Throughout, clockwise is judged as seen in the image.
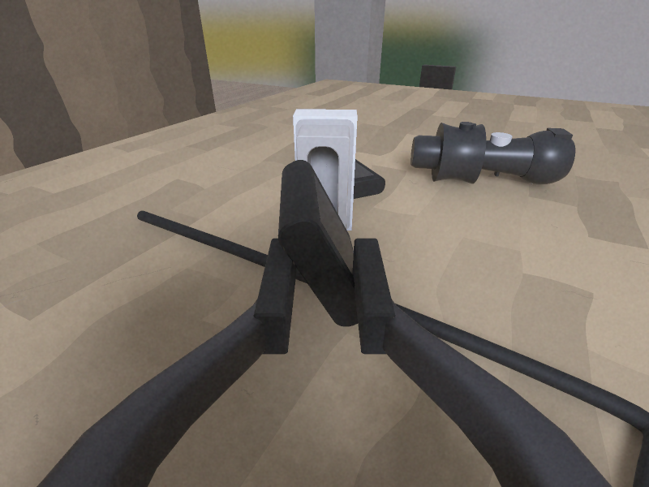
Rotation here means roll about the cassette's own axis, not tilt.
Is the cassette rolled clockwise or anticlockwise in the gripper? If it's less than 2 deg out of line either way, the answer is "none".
Anticlockwise
